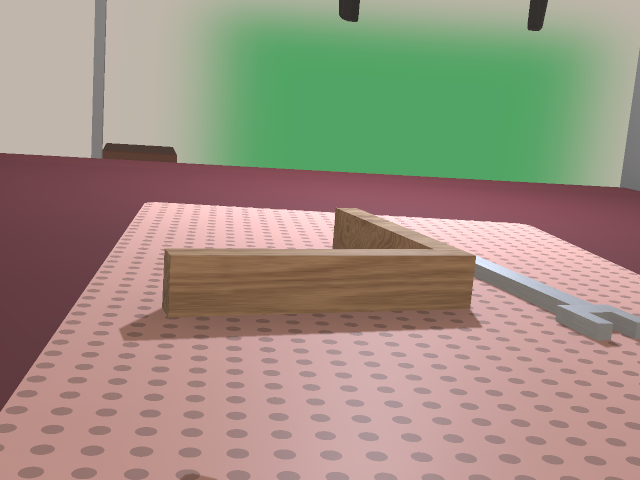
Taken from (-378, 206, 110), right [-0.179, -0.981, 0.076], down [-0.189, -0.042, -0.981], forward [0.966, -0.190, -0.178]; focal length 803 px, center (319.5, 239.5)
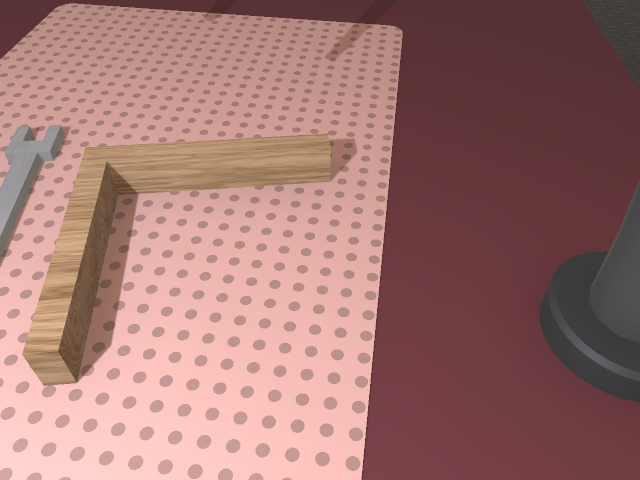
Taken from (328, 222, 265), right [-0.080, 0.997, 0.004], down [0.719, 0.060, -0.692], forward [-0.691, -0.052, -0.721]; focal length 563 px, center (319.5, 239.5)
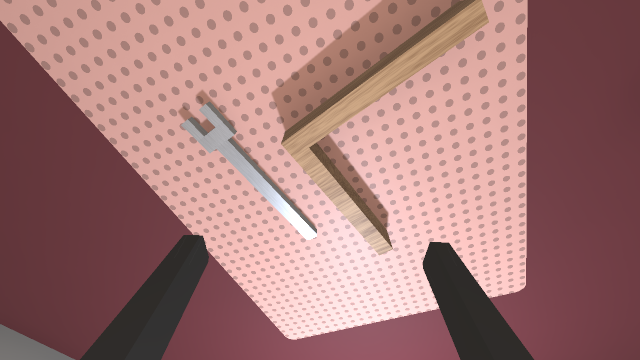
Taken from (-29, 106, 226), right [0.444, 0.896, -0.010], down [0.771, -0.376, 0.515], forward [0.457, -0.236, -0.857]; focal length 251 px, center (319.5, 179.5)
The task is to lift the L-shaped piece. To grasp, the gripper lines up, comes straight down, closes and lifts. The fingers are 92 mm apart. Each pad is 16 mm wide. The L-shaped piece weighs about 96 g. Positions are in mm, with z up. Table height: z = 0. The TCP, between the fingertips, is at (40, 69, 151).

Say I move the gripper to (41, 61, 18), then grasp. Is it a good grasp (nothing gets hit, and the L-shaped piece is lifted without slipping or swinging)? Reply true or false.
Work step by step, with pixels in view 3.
Open fingertips: (259, 137) and (363, 140)
Their height above the table: 18 mm
Way in: clear.
The fingers overlap it by 12 mm from their tips.
Width at the pads: 36 mm
Once gripped, the pads press on it about 20° from head-on.
Weight: about 96 g
Center of mass: (357, 146), 51 mm horizontally from the middle of where it's gripped
The pads can hold that.
Answer: true
